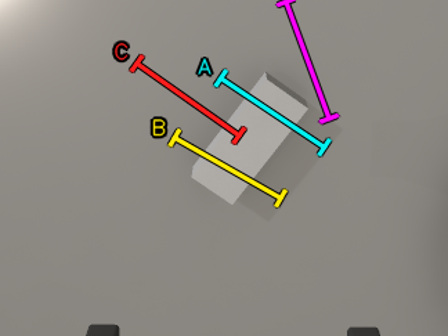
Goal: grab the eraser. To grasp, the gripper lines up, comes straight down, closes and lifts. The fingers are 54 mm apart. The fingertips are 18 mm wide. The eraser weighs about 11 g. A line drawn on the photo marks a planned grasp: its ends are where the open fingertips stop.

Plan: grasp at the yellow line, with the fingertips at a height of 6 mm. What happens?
It's held firmly, and lifts cleanly.
